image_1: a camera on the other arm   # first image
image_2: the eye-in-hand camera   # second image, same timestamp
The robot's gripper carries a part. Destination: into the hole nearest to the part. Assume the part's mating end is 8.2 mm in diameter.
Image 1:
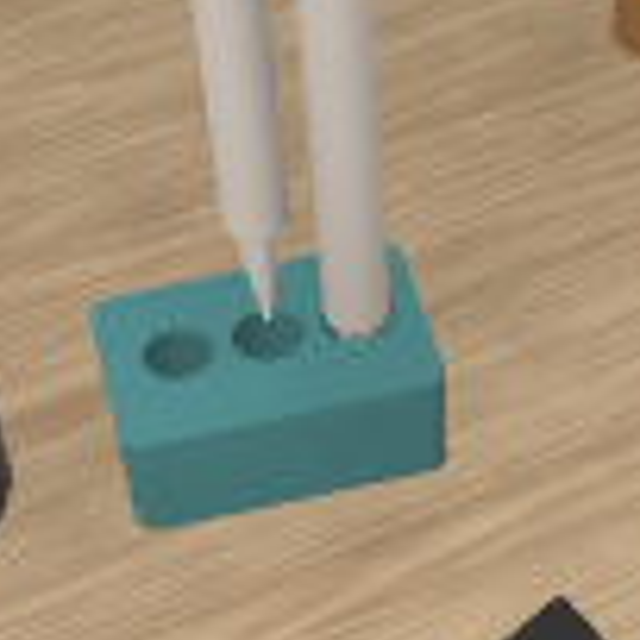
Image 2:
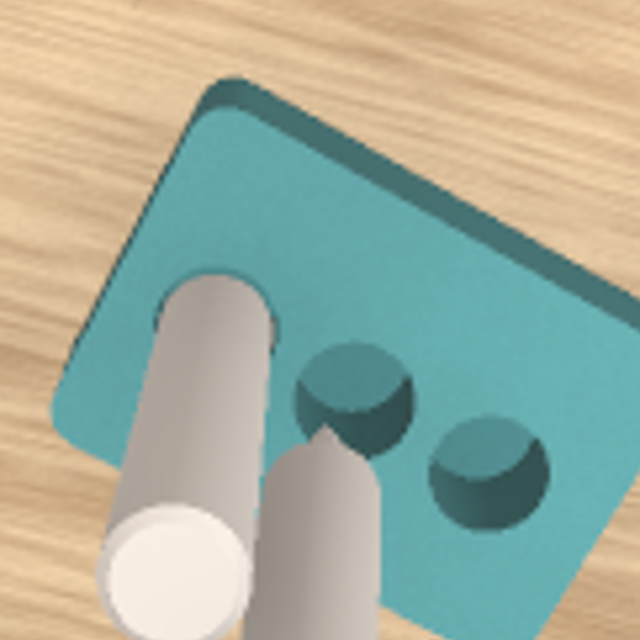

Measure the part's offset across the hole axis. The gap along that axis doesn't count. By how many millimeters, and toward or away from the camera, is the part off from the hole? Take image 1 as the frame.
4 mm away from the camera.
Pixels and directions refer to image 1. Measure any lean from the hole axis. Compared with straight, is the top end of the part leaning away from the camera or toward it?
Away
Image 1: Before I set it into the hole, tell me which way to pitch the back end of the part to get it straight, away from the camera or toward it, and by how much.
Toward the camera by 2°
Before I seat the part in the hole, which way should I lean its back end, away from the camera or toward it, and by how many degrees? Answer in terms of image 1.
Toward the camera, by 2 degrees.
